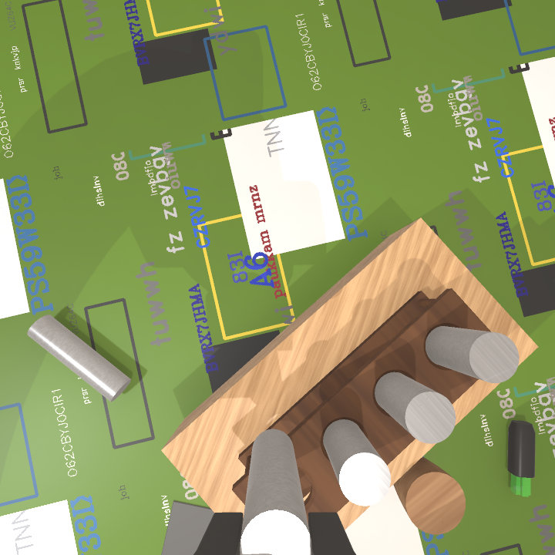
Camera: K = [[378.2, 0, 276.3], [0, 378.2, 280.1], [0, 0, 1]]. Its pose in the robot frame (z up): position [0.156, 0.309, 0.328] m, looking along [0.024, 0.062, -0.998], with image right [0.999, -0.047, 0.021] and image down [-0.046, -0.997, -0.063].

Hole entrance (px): [291, 490]
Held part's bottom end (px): [272, 450]
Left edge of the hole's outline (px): [270, 492]
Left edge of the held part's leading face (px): [252, 452]
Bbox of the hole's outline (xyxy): [270, 469, 312, 512]
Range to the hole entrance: 22.3 cm
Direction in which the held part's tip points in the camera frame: [-0.02, 0.10, 0.99]
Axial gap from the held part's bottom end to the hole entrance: 2.8 mm
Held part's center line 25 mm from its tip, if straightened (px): [273, 472]
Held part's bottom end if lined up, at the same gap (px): [291, 493]
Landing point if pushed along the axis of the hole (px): [272, 448]

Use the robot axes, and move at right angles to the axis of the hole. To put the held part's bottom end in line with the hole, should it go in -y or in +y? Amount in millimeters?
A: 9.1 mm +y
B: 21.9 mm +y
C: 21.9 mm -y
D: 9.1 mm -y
C

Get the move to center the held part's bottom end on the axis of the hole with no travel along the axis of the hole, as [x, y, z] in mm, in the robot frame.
[8.6, -21.9, 0.0]

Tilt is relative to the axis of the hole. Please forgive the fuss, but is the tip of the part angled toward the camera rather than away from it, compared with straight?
No

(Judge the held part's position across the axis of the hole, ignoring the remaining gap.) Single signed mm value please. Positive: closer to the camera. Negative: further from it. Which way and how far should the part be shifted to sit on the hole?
-22.1

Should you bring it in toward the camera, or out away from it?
Out away from it

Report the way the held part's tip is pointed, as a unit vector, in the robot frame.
[0.00, -0.04, -1.00]
